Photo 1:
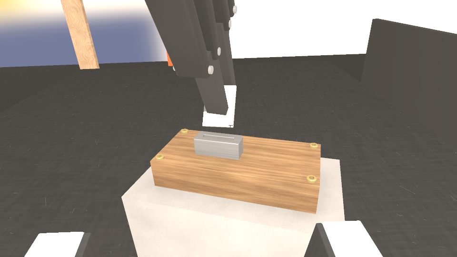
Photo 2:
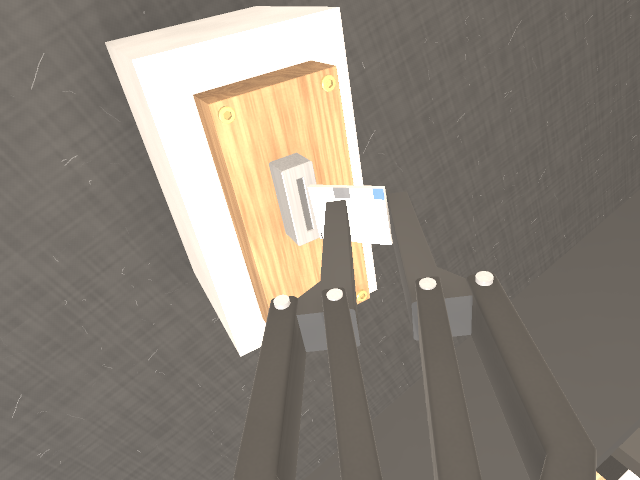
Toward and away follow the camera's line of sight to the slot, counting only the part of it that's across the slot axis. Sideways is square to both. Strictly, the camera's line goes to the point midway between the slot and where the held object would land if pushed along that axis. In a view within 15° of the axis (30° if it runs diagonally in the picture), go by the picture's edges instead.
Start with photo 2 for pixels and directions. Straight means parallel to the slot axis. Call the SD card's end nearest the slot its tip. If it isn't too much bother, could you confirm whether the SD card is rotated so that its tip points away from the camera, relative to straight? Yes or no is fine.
No
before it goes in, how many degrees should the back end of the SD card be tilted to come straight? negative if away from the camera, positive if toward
+19°
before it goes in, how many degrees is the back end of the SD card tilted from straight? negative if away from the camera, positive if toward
-19°
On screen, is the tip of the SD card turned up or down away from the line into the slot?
down
